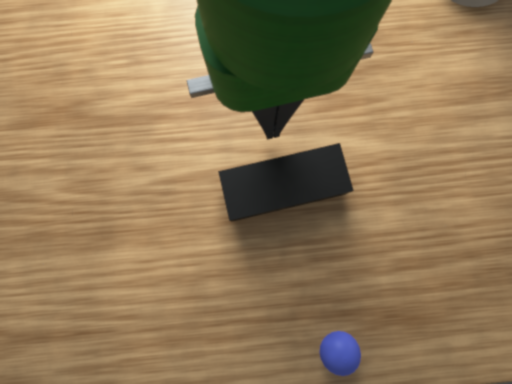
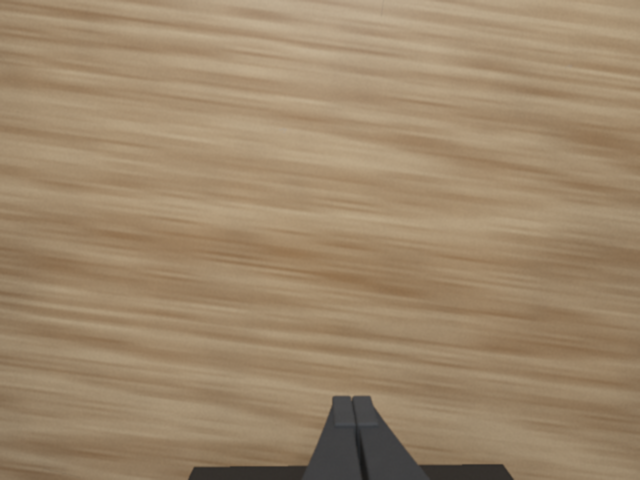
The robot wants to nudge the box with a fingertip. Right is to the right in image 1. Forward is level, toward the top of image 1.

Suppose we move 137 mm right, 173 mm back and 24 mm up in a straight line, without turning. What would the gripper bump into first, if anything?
The box
